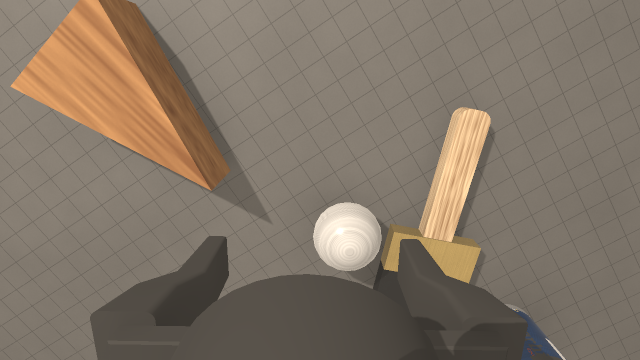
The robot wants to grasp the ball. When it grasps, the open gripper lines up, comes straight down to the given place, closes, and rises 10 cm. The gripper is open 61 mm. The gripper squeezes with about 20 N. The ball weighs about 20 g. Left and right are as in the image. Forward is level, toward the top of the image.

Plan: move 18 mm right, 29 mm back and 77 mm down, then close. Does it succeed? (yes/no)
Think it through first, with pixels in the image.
Open fingertips: (294, 238) and (399, 239)
Their height above the table: 24 mm
Way in: clear.
The fingers overlap it by 16 mm from their tips.
Width at the pads: 38 mm
Once gripped, the pads press on it about 10° from head-on.
Weight: about 20 g
Center of mass: (347, 236), 1 mm horizontally from the middle of where it's gripped
The pads can hold that.
Answer: yes

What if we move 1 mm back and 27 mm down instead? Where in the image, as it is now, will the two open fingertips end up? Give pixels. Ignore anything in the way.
(243, 228) and (385, 230)

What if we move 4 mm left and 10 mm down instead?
(224, 244) and (384, 247)

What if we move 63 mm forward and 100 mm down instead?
(263, 73) and (370, 75)

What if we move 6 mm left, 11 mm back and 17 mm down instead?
(224, 262) and (373, 264)

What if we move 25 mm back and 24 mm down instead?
(245, 283) and (384, 285)

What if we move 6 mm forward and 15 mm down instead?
(236, 224) and (391, 226)

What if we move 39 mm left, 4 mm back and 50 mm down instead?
(174, 215) and (298, 217)
